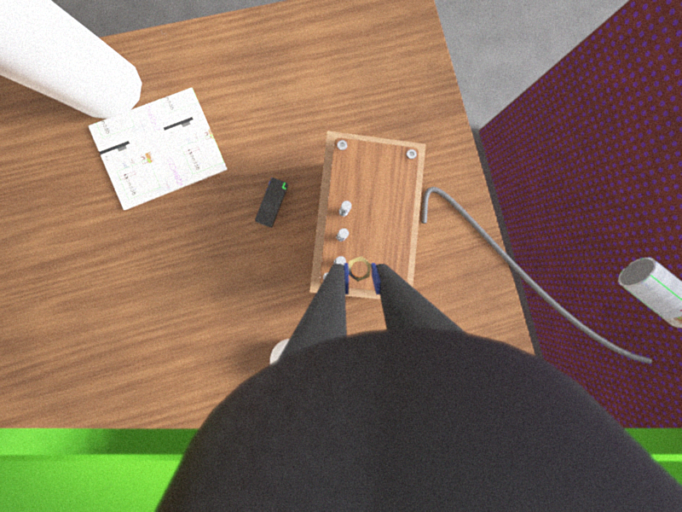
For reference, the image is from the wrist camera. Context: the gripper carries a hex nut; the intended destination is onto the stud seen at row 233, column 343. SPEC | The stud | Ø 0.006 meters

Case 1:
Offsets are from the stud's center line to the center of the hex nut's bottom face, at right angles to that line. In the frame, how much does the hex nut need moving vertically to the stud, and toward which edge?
22.6 mm, toward the top edge

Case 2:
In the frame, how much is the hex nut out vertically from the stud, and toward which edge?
22.6 mm, toward the bottom edge

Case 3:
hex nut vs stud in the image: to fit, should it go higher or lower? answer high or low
high

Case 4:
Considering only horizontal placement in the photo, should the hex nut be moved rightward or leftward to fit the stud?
It should be moved leftward.

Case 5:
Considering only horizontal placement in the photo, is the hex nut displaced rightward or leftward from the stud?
It's displaced rightward.
